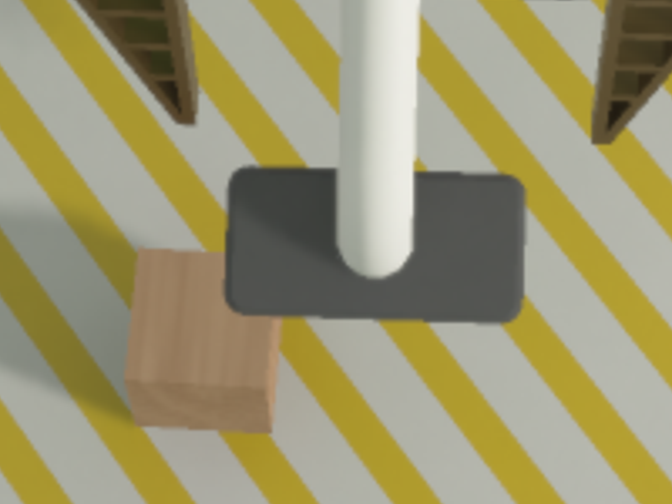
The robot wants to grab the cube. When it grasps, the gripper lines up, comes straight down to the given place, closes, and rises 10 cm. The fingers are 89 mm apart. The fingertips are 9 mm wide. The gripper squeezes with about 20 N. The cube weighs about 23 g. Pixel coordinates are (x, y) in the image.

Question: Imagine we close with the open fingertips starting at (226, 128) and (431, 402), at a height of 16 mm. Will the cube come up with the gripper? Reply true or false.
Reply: false
